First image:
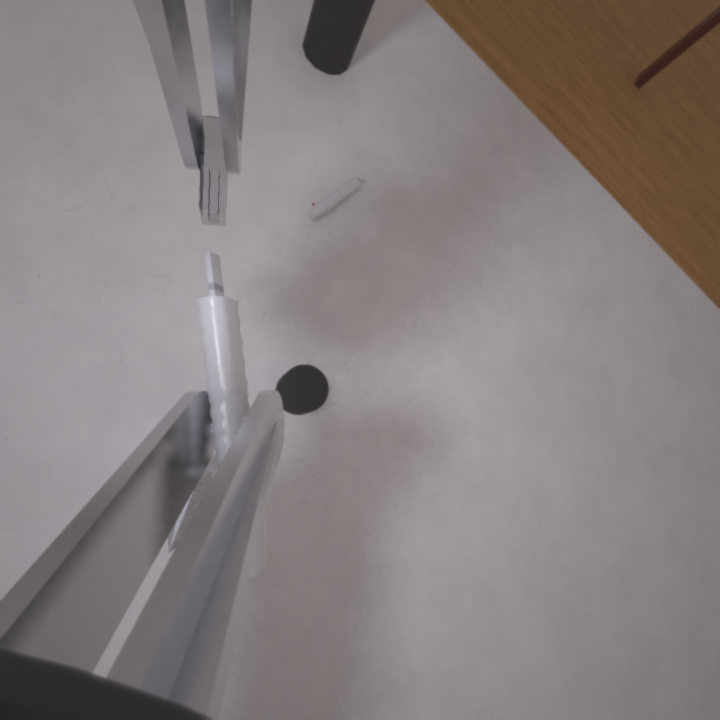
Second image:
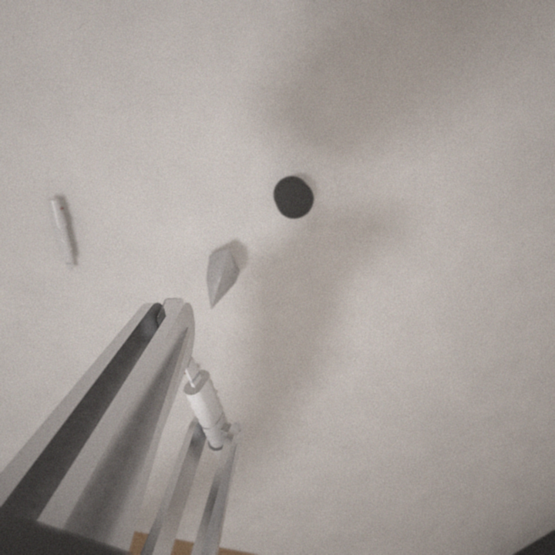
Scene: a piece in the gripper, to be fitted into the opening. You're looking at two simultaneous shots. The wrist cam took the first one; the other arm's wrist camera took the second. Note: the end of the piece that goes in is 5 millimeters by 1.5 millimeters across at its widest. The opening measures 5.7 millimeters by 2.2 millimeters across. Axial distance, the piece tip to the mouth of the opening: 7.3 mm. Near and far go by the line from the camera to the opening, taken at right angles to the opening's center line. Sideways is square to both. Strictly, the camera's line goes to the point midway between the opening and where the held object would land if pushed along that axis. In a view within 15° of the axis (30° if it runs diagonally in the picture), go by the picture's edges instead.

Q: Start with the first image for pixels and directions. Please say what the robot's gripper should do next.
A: Swing the piece's back end 7.7° to the left, pivoting on its tip. Turn it 27.2° clockwise, as seen from its back end. Move the piece 5 mm nearer to the camera. Then slide it straight in.
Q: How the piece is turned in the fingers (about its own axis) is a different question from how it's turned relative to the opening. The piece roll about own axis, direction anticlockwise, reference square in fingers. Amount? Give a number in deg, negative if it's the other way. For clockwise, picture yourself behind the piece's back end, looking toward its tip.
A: 7.3
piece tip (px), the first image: (212, 254)
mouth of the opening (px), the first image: (213, 218)
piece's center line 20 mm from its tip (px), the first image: (221, 332)
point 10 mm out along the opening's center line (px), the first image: (212, 258)
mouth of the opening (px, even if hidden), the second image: (182, 358)
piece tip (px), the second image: (187, 361)
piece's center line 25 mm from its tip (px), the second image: (205, 401)
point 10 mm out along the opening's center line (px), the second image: (187, 376)
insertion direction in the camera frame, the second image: [0.01, -0.83, -0.56]
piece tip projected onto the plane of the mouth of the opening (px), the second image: (184, 347)
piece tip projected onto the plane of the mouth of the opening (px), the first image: (212, 226)
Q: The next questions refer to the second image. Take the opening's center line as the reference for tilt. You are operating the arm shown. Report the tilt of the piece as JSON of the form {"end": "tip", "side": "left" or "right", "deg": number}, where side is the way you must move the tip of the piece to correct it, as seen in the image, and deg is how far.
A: {"end": "tip", "side": "right", "deg": 7.2}
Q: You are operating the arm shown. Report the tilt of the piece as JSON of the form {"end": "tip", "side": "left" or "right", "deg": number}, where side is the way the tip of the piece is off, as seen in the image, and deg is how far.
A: {"end": "tip", "side": "left", "deg": 7.2}
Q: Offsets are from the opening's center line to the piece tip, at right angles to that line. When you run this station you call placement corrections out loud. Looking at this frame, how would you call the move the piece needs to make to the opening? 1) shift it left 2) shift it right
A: 1
